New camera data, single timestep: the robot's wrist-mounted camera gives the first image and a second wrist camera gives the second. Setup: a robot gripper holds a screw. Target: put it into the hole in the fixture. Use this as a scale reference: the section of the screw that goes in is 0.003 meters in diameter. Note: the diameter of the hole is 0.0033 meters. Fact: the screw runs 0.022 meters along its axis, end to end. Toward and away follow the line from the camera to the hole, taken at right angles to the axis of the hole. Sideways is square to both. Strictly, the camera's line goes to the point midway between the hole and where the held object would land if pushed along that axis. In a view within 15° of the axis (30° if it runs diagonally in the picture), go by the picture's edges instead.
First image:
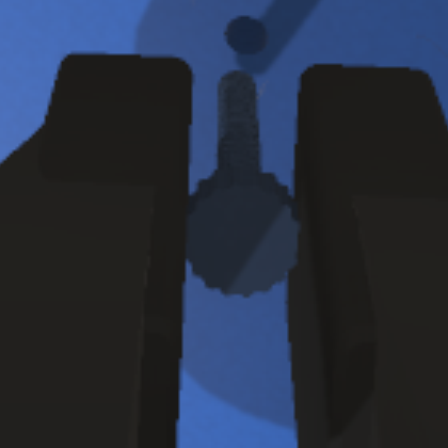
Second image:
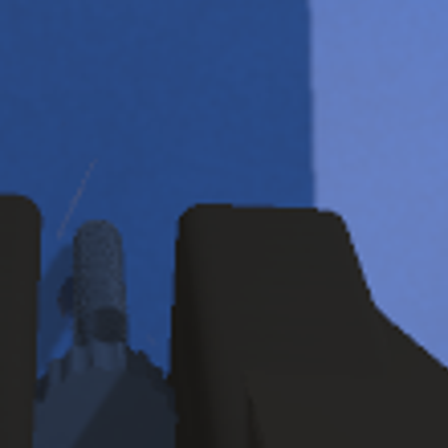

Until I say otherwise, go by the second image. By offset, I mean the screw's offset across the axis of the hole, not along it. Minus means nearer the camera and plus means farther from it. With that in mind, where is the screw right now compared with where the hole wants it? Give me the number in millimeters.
-3 mm
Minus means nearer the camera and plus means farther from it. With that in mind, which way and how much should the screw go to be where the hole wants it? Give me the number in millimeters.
+3 mm
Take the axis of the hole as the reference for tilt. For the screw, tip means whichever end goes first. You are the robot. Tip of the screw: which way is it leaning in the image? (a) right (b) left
a
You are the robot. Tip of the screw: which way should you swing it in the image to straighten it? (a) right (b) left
b
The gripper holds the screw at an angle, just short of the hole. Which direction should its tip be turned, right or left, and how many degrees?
Left, 12 degrees
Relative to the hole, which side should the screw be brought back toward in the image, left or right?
Left
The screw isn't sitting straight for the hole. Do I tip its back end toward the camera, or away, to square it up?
Toward
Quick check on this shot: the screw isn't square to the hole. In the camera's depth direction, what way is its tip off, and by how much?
Toward the camera, 4°
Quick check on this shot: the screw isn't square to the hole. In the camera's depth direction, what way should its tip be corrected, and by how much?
Away from the camera, 4°
